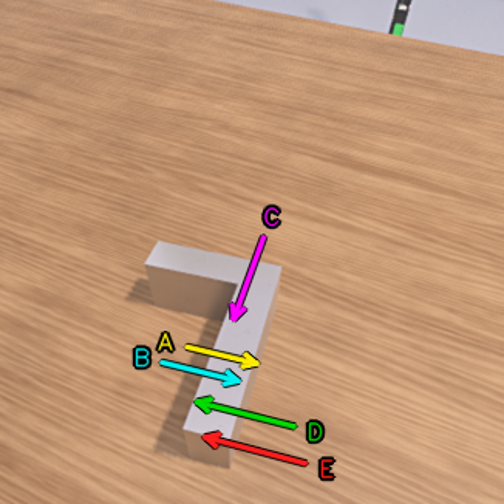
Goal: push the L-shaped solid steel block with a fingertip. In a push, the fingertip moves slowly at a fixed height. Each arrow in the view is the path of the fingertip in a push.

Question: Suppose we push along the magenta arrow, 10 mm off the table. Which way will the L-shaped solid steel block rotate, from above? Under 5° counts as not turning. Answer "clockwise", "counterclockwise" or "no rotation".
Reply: no rotation
